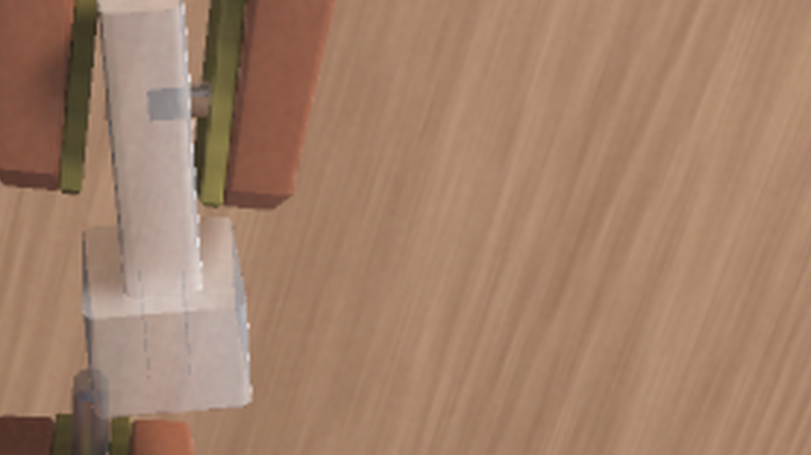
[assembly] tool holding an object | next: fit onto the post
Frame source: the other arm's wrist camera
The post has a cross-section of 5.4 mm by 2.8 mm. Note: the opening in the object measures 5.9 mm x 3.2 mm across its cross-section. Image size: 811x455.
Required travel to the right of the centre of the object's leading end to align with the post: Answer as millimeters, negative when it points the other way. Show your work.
Leading end at (168, 363), post at (90, 380)
Gap along the axis ≈ 2.1 mm
Pushed straight on, it lands at (167, 388)
Its miss has a component of 77.0 px to the right
Scale that way ≈ 13.1 px/mm
Offset = 77.0 / 13.1 = 5.9 mm
Final answer: -5.9
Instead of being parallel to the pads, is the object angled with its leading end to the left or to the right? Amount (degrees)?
10 degrees right
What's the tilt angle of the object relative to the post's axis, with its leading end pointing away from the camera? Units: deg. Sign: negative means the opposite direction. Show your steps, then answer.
If it were straight, the object would be seen about 66° from end-on
It's seen about 58° from end-on
Its tail end leans 66 - 58 = 8° nearer to the camera, so its leading end points further from the camera
Final answer: 8
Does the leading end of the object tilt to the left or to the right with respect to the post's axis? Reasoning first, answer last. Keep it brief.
Leading end at (168, 363)
20 mm back along its center line: (149, 118)
If it were straight, that would be at (177, 105)
The difference has a component of 28.0 px to the left
At about 14.32 px/mm, that's 28.0 / 14.32 = 2.0 mm
Its tail end leans asin(2.0 / 20) = 6° that way, so its leading end points to the right
Final answer: right
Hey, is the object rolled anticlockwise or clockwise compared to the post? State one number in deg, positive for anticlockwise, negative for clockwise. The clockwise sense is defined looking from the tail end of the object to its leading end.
0
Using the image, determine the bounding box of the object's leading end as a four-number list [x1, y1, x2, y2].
[92, 311, 252, 421]
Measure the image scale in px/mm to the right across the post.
13.1
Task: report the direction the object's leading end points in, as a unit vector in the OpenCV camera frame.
[0.07, 0.86, 0.50]
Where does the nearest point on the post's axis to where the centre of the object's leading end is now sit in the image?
(91, 355)
